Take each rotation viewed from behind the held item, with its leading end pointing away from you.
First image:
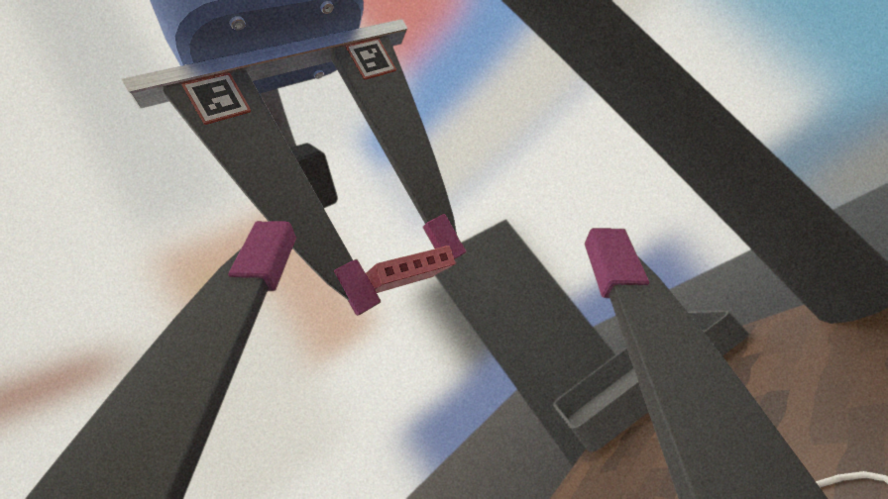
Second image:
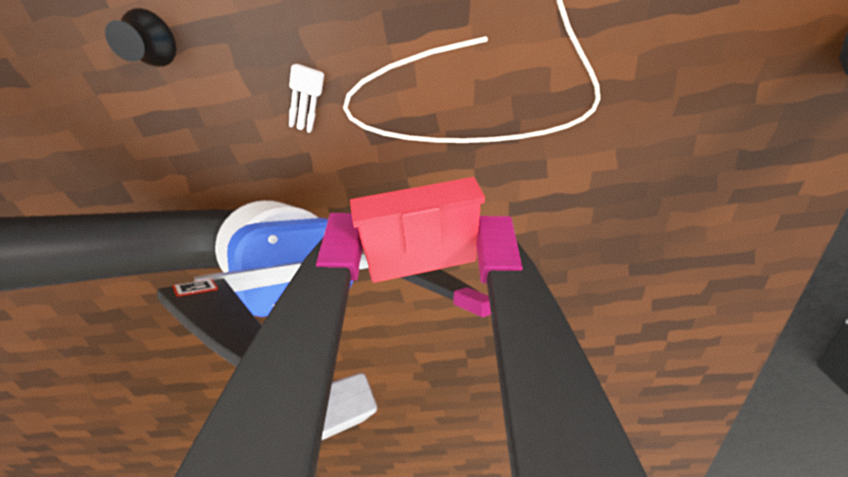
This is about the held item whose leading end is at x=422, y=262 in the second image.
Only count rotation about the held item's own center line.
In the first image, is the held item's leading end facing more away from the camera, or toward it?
toward
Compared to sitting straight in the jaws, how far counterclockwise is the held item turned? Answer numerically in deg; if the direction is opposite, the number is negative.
+13
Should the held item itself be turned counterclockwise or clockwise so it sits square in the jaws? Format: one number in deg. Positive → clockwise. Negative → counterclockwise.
+13
